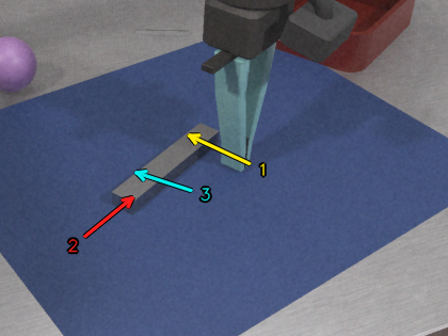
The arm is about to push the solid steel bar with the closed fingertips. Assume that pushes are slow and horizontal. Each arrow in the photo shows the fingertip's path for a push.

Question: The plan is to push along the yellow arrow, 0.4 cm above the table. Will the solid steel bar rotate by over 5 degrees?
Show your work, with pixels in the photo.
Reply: The push goes from (249, 163) to (189, 135).
In the photo, it goes mostly left.
The center of mass is at (168, 165).
The push's line passes above the center of mass.
Pushing left, above the center of mass, turns it counterclockwise.
Answer: Yes.
